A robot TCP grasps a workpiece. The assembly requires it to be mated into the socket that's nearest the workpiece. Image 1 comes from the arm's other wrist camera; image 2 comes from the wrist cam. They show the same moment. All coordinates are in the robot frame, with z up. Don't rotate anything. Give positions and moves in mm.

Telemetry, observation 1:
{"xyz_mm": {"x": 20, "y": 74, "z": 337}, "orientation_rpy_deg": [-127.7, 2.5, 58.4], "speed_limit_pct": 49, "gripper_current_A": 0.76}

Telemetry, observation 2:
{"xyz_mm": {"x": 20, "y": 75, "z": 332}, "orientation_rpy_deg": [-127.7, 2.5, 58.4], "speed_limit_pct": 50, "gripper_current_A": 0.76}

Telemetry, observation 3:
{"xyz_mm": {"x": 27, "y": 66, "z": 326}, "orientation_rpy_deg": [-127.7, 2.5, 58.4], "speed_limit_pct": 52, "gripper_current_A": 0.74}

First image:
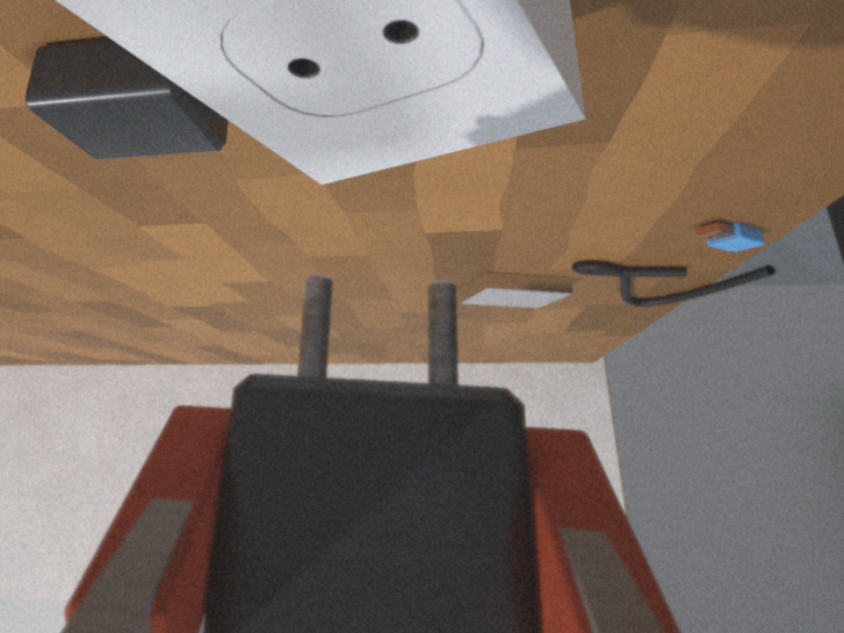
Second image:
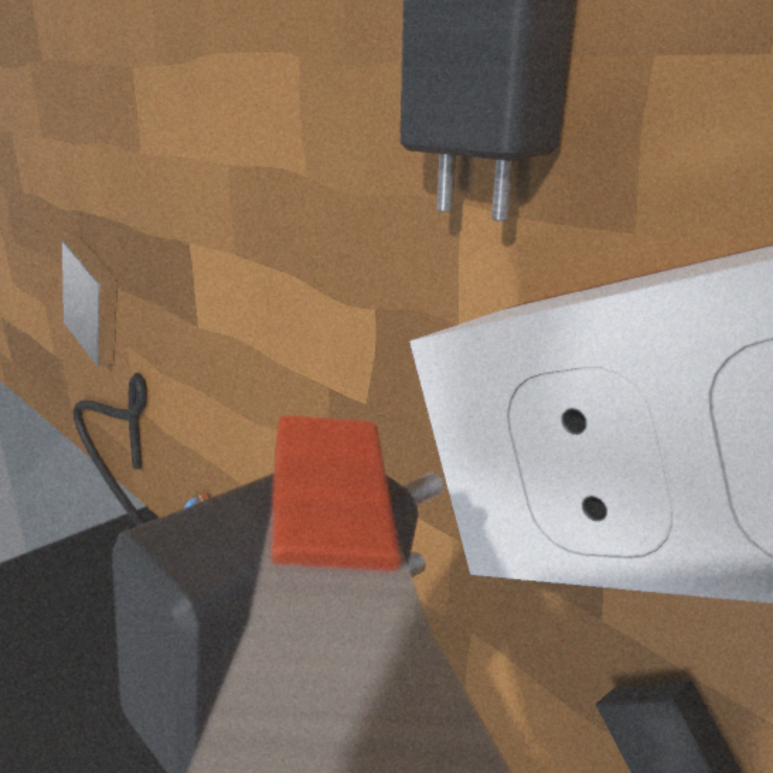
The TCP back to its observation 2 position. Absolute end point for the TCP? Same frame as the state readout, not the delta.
{"x": 20, "y": 75, "z": 332}
